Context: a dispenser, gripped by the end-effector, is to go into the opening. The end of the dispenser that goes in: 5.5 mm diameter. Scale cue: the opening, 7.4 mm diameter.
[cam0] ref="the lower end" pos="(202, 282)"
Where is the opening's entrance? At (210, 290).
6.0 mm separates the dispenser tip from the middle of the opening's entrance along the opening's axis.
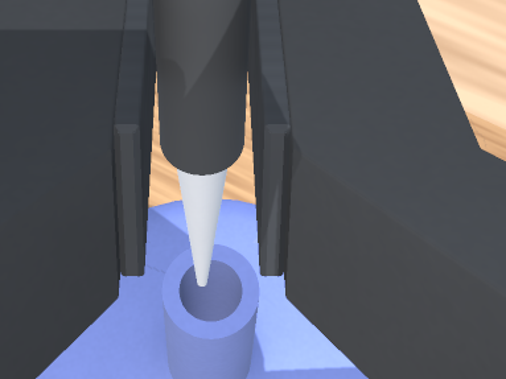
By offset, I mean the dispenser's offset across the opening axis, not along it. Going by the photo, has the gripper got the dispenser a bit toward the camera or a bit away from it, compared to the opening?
A bit toward the camera, 1.1 mm.
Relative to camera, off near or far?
Near
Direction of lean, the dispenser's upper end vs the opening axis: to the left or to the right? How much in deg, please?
0 degrees
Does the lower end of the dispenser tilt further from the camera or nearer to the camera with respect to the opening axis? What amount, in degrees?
nearer, 9 degrees
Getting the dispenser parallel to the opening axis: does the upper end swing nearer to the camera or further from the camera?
nearer
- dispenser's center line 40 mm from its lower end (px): (202, 64)
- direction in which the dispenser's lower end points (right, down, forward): [0.00, 0.66, 0.75]
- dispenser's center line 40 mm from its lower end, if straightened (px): (202, 125)
